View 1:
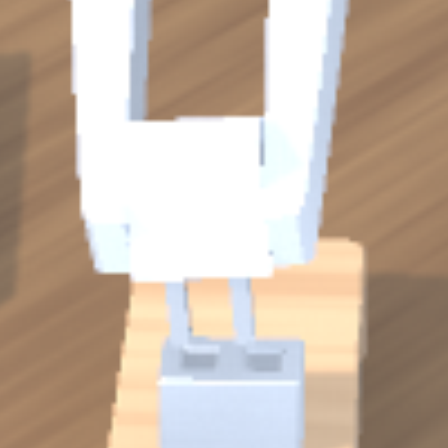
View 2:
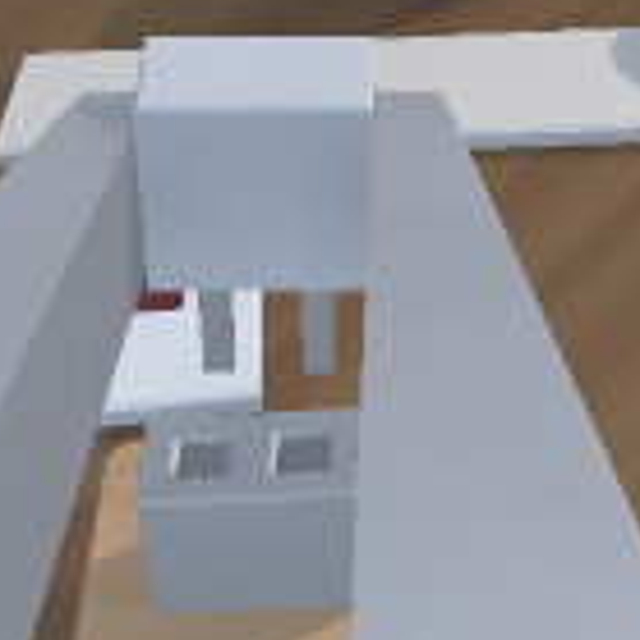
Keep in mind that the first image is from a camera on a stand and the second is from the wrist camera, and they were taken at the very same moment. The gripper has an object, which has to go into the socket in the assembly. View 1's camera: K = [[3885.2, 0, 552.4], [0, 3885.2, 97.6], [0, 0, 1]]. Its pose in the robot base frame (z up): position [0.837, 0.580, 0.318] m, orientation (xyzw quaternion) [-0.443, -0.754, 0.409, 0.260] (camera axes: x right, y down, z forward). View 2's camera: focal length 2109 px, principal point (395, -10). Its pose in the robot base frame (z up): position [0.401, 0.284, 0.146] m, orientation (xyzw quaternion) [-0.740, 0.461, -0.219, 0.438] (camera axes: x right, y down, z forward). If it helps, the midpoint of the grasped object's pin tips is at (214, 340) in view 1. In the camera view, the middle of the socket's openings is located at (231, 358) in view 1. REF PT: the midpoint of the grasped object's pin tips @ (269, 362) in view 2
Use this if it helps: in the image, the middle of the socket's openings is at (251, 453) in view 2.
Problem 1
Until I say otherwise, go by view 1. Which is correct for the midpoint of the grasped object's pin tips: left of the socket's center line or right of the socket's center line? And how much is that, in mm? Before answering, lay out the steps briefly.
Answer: Tip at (214, 340), socket at (231, 358)
Gap along the axis ≈ 5.8 mm
Pushed straight in, it lands at (214, 377)
Its miss has a component of 17.5 px left
Scale that way ≈ 7.95 px/mm
Offset = 17.5 / 7.95 = 2.2 mm
So: 2.2 mm left
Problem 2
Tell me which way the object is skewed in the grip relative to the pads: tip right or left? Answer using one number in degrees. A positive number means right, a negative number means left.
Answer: 0
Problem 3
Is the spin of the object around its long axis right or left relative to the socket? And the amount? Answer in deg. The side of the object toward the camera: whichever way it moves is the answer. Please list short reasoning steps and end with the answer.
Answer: Across its tip, its midline runs from (172, 342) to (255, 338)
Matched to the socket, that would run from (172, 342) to (255, 338)
So it's rolled about 0°
So: 0 degrees
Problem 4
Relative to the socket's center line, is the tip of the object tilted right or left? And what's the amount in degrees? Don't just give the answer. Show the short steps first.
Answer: Tip at (214, 340)
20 mm back along its center line: (199, 202)
If it were straight, that would be at (211, 207)
The difference has a component of 12.4 px left
At about 8.2 px/mm, that's 12.4 / 8.2 = 1.5 mm
Its rear end leans asin(1.5 / 20) = 4° that way, so its tip points right
So: 4 degrees right
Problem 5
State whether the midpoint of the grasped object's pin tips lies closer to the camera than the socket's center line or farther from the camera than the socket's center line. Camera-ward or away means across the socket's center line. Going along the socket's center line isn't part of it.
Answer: closer
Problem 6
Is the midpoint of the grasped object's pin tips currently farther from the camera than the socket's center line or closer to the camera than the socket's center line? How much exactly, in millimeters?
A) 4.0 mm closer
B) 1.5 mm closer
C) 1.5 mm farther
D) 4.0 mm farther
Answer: A
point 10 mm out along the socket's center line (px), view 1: (230, 294)
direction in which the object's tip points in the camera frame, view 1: [0.05, 0.87, 0.49]
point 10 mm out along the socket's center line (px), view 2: (236, 359)
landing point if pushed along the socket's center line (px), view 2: (277, 415)
